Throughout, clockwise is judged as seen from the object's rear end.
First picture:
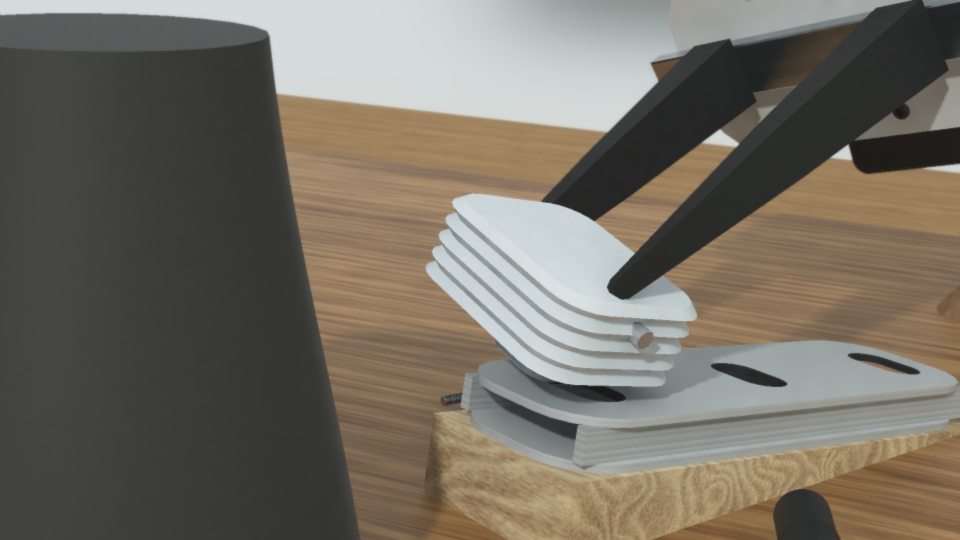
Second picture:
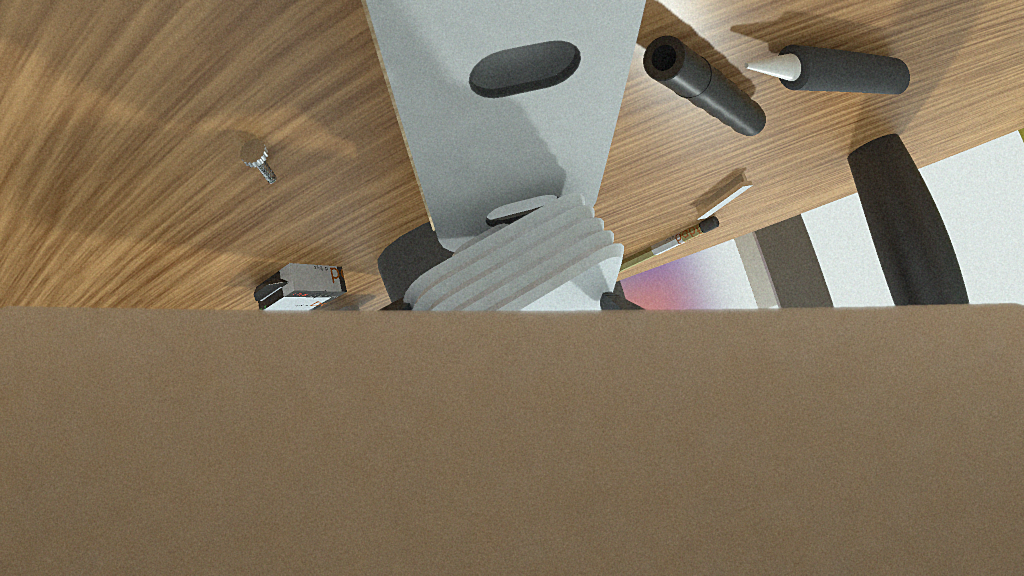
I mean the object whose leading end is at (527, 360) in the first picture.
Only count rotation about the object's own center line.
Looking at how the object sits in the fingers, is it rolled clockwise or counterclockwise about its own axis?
Counterclockwise
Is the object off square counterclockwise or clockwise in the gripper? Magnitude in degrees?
Counterclockwise, 3 deg
